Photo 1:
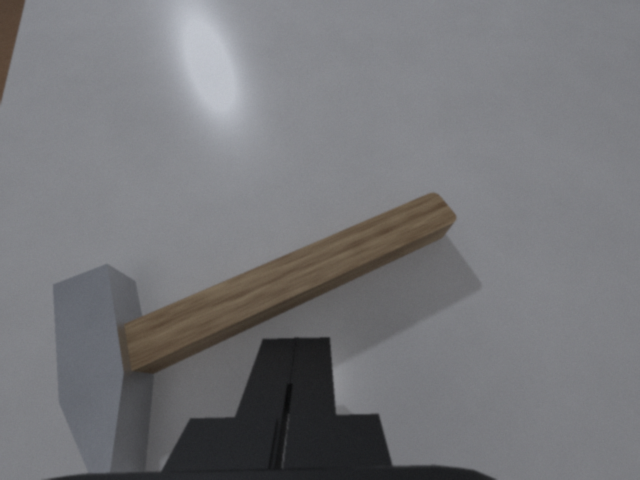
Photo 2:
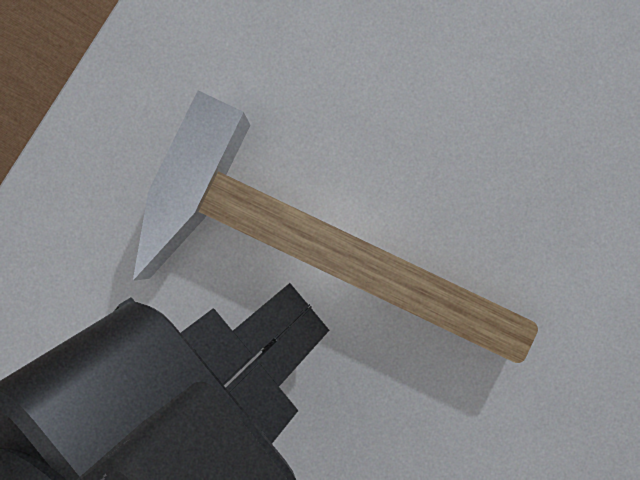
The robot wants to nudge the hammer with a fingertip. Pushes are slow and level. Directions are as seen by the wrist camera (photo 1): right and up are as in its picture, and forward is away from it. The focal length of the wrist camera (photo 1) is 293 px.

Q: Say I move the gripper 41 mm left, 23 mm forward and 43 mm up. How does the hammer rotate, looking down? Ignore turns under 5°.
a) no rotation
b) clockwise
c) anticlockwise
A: c

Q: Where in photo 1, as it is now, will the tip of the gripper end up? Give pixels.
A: [216, 244]

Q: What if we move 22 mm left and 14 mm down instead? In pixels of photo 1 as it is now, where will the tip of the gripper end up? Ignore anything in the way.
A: [243, 383]

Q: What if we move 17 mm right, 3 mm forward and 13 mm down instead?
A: [338, 378]
